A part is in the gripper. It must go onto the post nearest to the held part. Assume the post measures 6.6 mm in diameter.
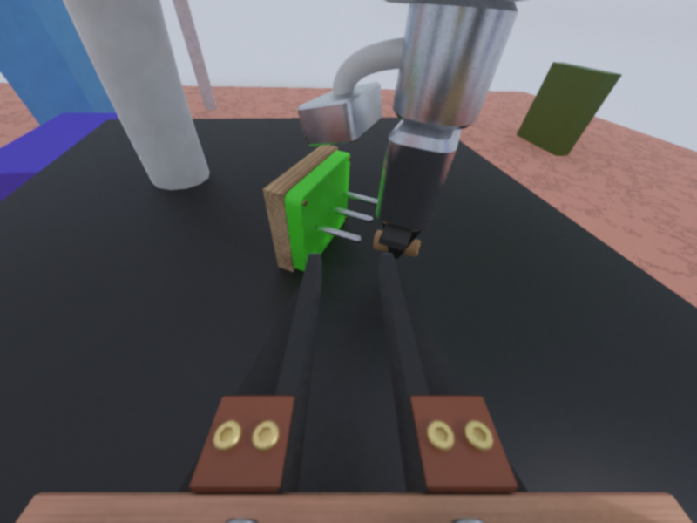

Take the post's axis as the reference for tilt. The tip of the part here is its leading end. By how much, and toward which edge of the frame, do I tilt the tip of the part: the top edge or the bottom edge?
4° toward the top edge

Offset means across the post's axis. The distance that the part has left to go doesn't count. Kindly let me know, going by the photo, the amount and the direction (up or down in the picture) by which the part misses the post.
Up, 4.8 mm

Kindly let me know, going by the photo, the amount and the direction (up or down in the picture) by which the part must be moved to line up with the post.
Down, 4.8 mm

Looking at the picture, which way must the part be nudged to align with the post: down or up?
Down
